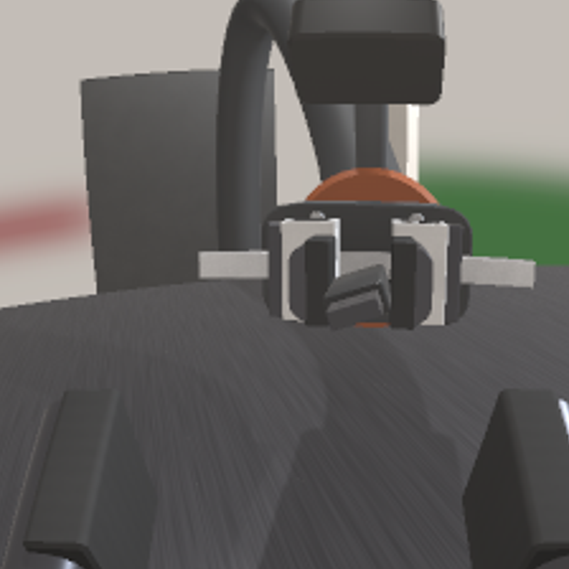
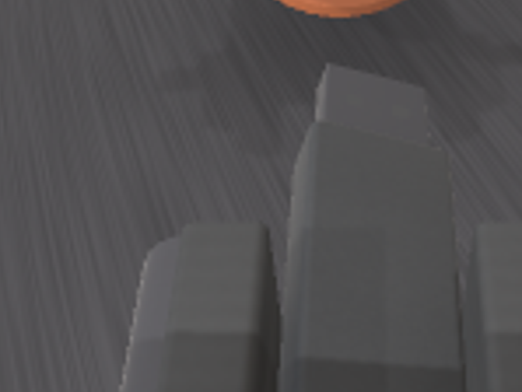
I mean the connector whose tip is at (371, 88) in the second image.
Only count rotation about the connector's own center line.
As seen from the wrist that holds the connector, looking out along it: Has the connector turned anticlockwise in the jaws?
No
